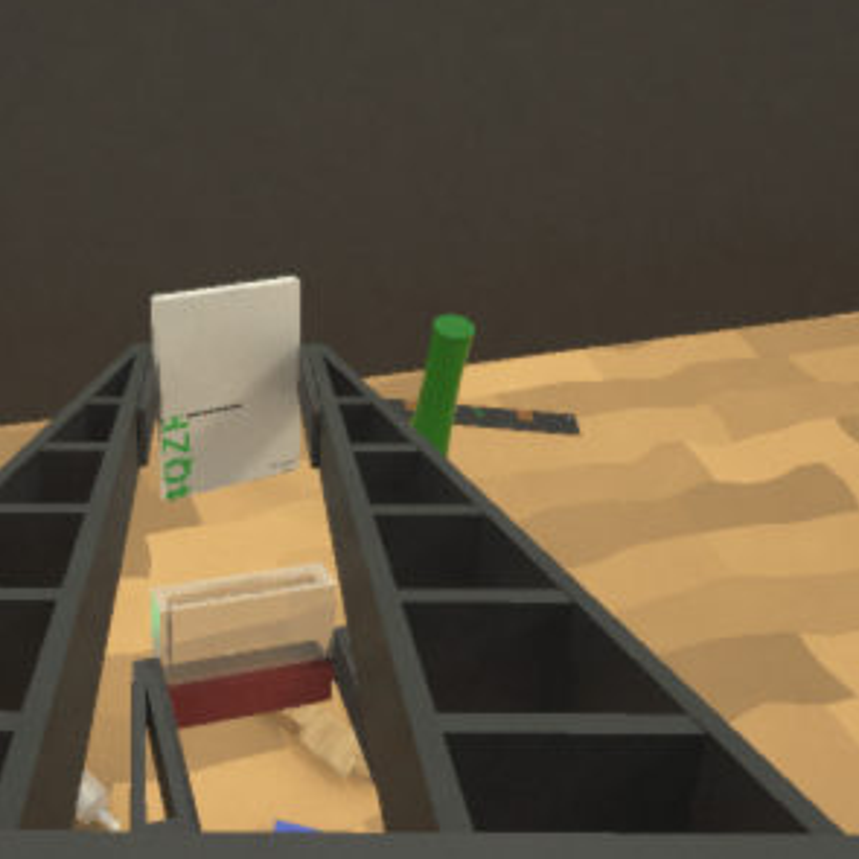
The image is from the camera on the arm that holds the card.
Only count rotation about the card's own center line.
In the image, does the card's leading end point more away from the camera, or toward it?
Away
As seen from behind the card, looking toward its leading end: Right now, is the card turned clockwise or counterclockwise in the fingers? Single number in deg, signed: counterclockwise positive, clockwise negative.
28
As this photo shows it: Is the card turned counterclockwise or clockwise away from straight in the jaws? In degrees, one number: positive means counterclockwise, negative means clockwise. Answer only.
28
